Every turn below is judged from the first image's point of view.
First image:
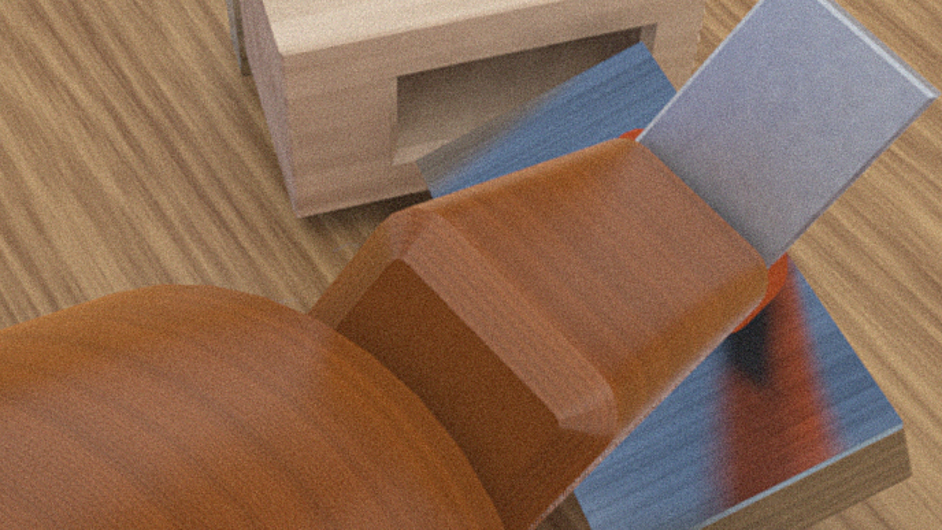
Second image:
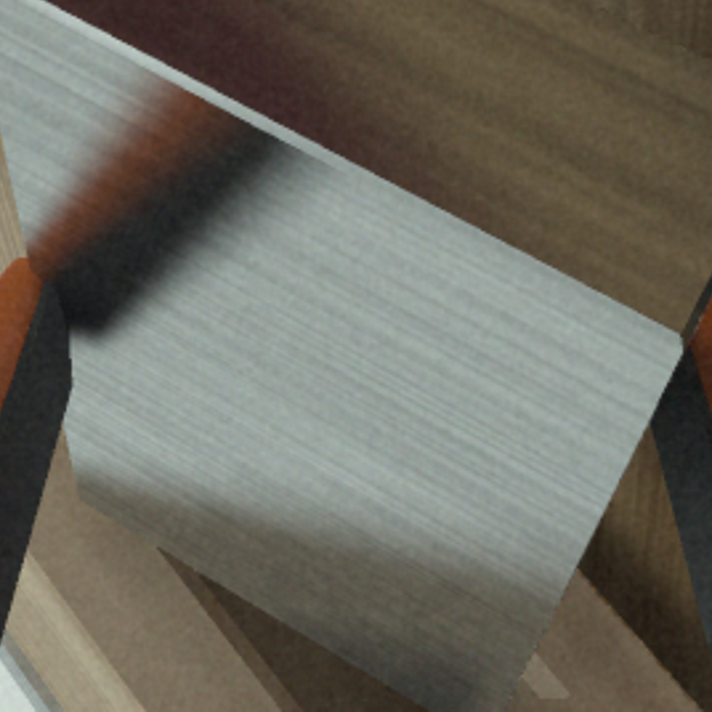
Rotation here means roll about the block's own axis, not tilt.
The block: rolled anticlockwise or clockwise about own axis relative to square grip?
Clockwise
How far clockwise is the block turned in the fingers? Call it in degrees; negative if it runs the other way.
30
